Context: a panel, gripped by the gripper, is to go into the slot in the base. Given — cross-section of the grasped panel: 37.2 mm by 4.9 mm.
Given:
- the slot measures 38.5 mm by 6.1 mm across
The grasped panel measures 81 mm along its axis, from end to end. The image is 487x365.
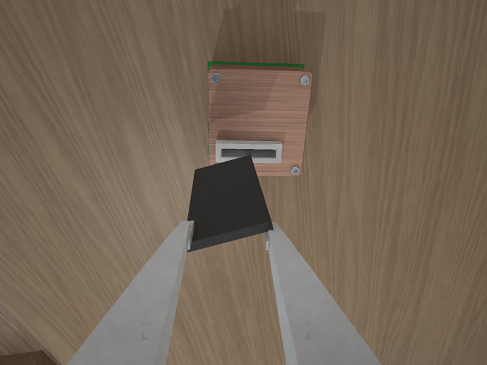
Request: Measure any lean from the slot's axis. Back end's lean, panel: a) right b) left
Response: a
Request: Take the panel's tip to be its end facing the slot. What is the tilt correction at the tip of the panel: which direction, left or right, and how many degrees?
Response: Right, 2°
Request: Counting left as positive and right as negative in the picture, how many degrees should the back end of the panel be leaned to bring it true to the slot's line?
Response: 2°
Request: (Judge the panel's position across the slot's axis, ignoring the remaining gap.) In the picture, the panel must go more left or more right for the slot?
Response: More right
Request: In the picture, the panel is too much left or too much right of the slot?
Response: Too much left
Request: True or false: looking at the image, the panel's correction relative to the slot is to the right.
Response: True
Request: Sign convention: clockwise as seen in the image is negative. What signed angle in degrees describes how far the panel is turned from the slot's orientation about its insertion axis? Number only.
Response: 16
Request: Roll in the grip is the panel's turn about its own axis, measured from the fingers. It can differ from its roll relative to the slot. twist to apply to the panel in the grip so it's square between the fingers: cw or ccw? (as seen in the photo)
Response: cw
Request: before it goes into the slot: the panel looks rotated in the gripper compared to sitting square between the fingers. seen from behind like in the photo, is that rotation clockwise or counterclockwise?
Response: counterclockwise
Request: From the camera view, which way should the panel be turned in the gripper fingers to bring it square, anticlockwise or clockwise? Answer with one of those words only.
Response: clockwise
